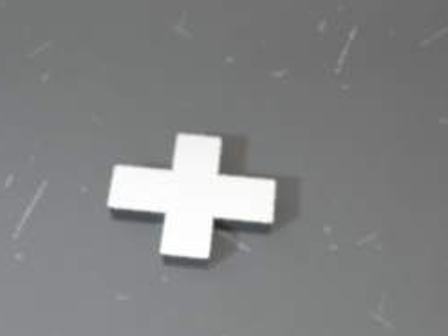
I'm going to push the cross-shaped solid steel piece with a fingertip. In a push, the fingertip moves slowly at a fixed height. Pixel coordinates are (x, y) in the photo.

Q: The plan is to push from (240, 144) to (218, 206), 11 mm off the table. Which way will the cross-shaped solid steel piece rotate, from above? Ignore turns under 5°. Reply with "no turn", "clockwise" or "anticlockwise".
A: clockwise
